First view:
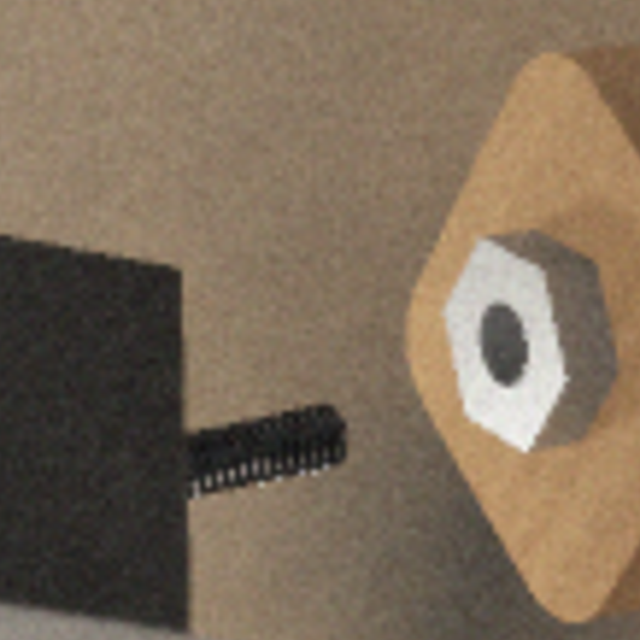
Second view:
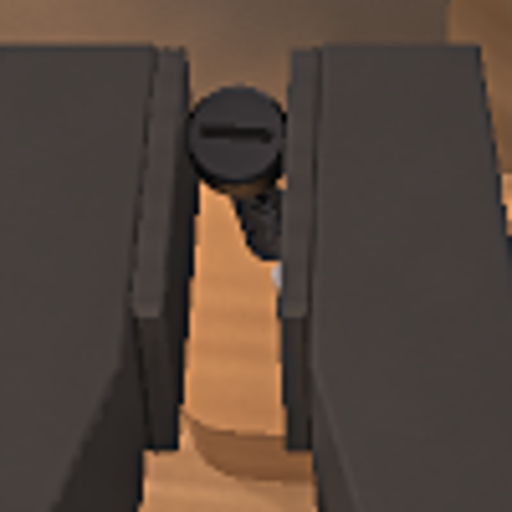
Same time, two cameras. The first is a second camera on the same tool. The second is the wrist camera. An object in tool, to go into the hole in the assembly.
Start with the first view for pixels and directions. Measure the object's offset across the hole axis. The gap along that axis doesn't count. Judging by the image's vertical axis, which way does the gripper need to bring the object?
Up

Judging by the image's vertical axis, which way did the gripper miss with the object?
Down

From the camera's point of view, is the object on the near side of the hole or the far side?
The far side.

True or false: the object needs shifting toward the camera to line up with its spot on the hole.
True
